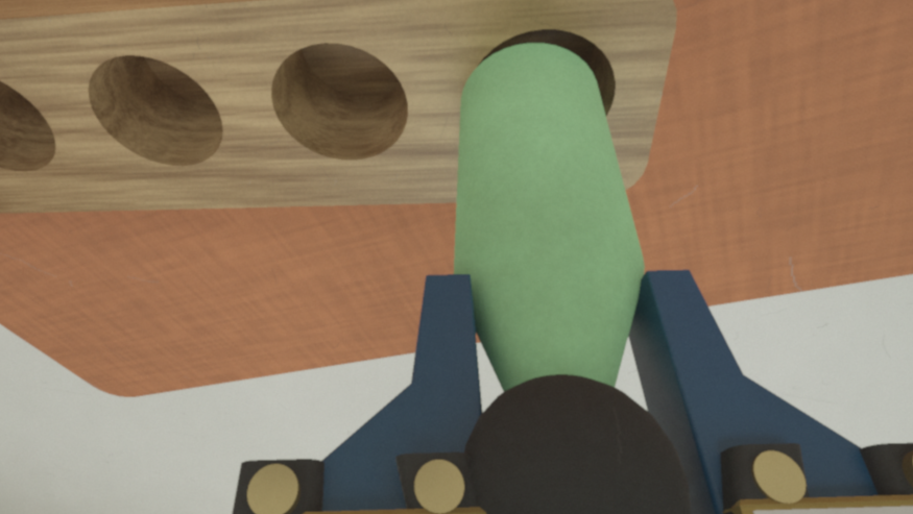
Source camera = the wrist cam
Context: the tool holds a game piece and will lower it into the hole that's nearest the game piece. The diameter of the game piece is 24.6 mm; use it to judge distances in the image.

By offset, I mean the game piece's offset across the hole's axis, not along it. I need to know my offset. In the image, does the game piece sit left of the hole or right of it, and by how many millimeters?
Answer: Left of it, 2.3 mm

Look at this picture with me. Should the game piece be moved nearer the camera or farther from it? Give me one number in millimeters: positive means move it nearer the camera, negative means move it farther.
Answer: +0.9 mm
